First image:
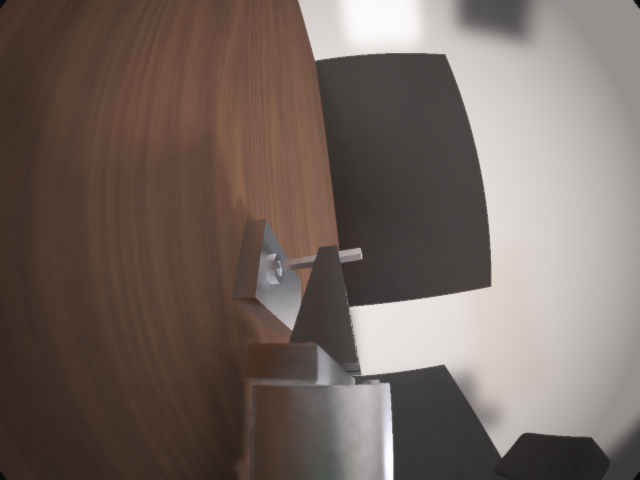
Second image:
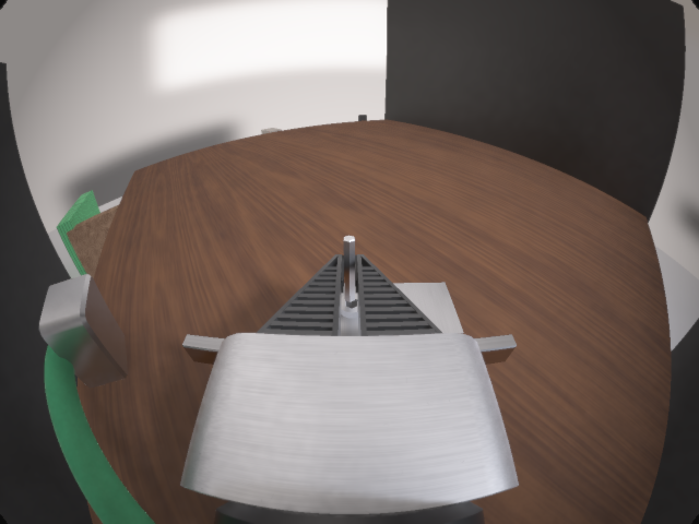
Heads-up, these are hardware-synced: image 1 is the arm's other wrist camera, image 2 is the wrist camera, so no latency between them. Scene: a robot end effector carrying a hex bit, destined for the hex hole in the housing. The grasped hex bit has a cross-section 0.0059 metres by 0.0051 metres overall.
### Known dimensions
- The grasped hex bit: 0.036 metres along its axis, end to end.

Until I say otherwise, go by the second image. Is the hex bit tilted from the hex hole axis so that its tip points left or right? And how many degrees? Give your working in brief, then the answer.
Tip at (349, 299)
30 mm back along its center line: (349, 249)
If it were straight, that would be at (349, 251)
The difference has a component of 0.6 px left
At about 2.2 px/mm, that's 0.6 / 2.2 = 0.3 mm
Its tail end leans asin(0.3 / 30) = 1° that way, so its tip points right
Final answer: 1° right

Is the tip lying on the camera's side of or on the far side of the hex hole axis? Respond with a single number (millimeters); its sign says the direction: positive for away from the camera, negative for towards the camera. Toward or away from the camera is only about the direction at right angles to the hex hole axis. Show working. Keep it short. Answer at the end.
The second image: tip at (349, 299), hex hole at (351, 302)
The first image: tip at (283, 266), hex hole at (279, 268)
Let g be the gap along the axis, d the offset away from the second image's camera, and s the offset to the right in the second image
s ≈ -1.0 mm
In the second image it looks 2.1 mm out along the axis: 0.7 g + 0.72 d = 2.1
In the first image it looks -1.0 mm across the axis (down is positive): -0.87 d + 0.5 s = -1.0
Solving: g = 2.4 mm, d = 0.6 mm
Final answer: 0.6

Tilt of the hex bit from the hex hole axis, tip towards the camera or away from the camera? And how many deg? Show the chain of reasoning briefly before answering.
If it were straight, the hex bit would be seen about 45° from end-on
It's seen about 49° from end-on
Its tail end leans 49 - 45 = 4° away from the camera, so its tip points towards the camera
Final answer: 4° towards

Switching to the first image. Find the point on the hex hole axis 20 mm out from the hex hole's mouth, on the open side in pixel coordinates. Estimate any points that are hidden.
(321, 264)

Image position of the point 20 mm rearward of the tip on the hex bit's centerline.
(326, 259)

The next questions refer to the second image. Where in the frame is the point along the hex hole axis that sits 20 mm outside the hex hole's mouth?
(352, 273)

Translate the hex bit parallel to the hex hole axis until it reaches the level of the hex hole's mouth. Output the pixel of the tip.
(349, 302)

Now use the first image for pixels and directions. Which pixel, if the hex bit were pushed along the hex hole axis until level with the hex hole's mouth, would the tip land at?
(278, 266)
